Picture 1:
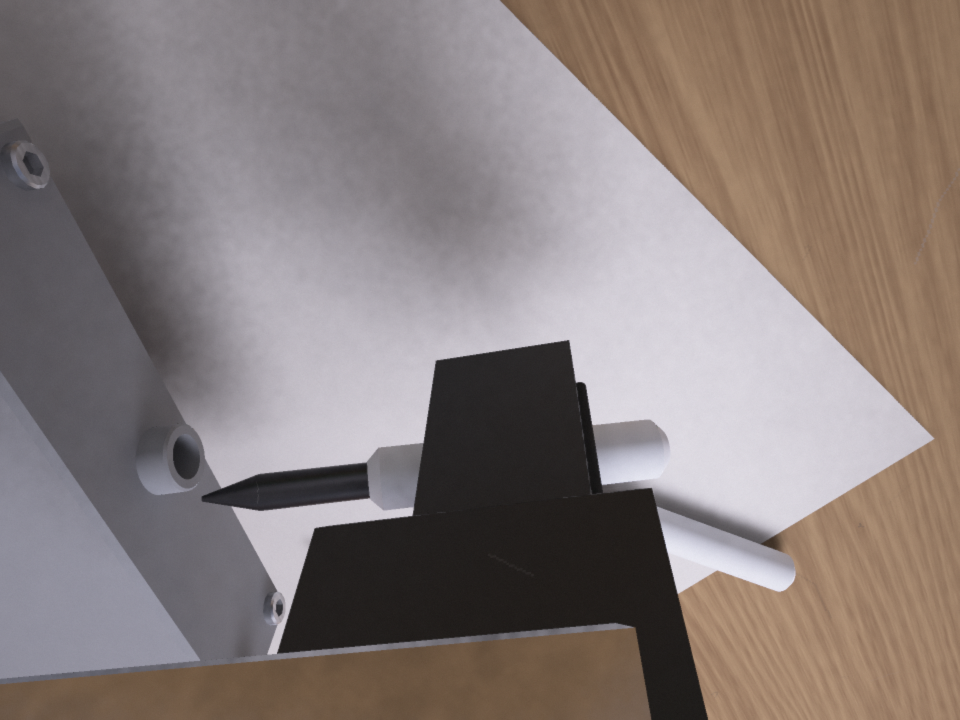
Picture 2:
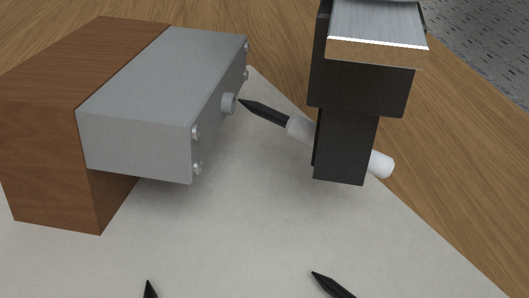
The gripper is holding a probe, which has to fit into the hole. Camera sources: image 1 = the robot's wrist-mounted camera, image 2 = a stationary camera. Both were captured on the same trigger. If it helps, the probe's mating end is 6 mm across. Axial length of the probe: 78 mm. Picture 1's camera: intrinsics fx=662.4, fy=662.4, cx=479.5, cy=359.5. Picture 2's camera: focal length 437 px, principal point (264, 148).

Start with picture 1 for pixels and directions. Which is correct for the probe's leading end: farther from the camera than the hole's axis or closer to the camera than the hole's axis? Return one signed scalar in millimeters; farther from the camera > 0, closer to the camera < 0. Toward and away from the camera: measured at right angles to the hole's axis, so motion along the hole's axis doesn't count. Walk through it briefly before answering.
Picture 1: tip at (202, 498), hole at (186, 456)
Picture 2: tip at (238, 99), hole at (233, 104)
Let g be the gap along the axis, d the offset away from picture 1's camera, and s the offset downward in picture 1
s ≈ 7.0 mm
In picture 1 it looks 1.6 mm out along the axis: 0.84 g + 0.54 d - 0.02 s = 1.6
In picture 2 it looks -2.7 mm across the axis (down is positive): 0.99 d - 0.15 s = -2.7
Solving: g = 3.1 mm, d = -1.7 mm
Answer: -1.7
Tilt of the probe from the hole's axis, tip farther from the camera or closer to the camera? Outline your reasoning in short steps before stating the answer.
If it were straight, the probe would be seen about 58° from end-on
It's seen about 75° from end-on
Its rear end leans 75 - 58 = 17° farther from the camera, so its tip points closer to the camera
Answer: Closer
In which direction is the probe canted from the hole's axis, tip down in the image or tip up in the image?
Up
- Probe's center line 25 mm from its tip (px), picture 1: (360, 481)
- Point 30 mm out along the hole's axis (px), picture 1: (360, 432)
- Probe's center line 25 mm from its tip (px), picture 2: (285, 121)
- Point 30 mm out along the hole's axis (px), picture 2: (294, 112)
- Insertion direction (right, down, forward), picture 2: [-0.98, -0.14, 0.12]
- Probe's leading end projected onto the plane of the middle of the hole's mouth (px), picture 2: (231, 98)
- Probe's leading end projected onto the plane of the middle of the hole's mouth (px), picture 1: (184, 501)
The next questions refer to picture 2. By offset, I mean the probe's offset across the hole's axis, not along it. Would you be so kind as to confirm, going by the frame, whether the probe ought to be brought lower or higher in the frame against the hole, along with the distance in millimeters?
Lower, 2.7 mm
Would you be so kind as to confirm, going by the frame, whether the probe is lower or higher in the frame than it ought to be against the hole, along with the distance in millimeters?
Higher, 2.7 mm
